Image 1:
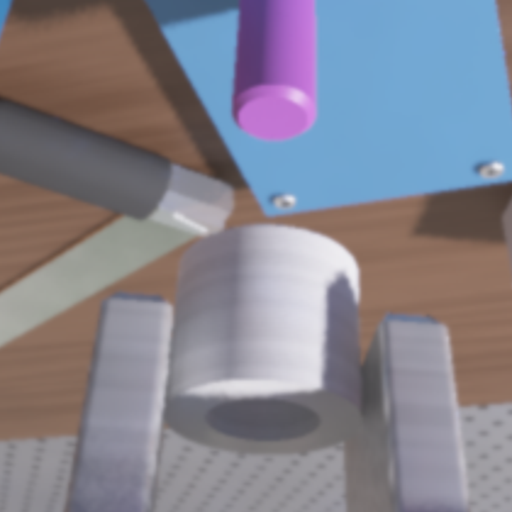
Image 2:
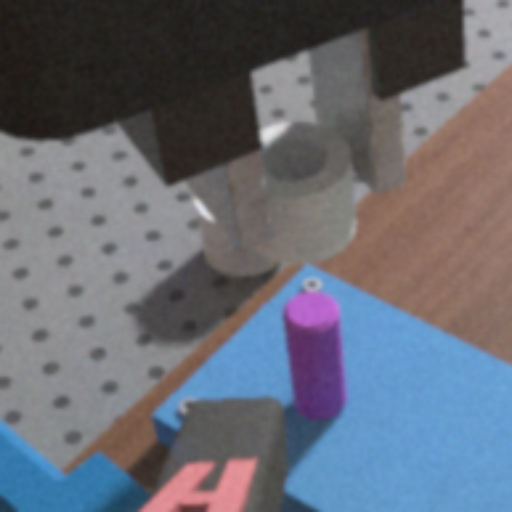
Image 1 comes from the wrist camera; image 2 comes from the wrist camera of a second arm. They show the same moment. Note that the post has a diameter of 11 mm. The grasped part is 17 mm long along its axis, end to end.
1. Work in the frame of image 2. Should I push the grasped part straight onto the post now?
Yes. It's lined up and straight, so guide it straight on.
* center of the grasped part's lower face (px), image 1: (267, 271)
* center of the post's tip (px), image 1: (273, 119)
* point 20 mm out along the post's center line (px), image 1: (268, 255)
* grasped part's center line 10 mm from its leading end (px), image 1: (264, 356)
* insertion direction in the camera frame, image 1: [0.03, -0.75, 0.66]
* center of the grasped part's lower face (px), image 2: (301, 227)
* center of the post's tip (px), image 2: (310, 309)
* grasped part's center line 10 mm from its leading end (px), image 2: (297, 187)
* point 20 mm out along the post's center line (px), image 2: (302, 235)
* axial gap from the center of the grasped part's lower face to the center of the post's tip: 22.0 mm
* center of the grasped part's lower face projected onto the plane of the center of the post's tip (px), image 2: (310, 309)
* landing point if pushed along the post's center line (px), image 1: (273, 119)
